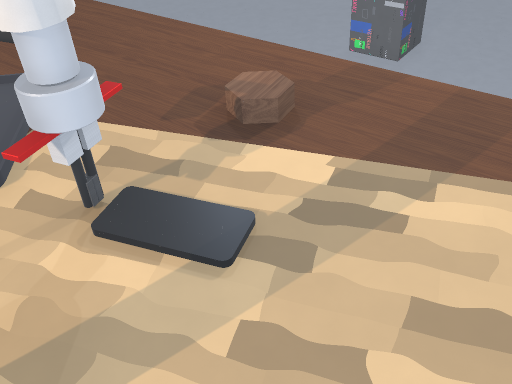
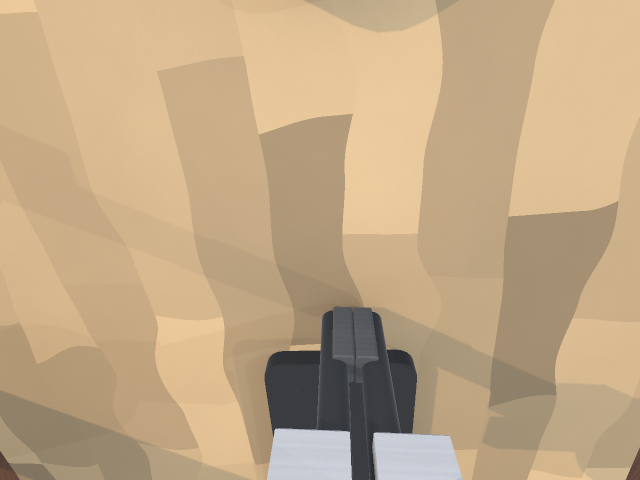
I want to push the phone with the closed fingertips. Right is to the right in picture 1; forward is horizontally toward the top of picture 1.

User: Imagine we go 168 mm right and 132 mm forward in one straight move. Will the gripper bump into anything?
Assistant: Yes
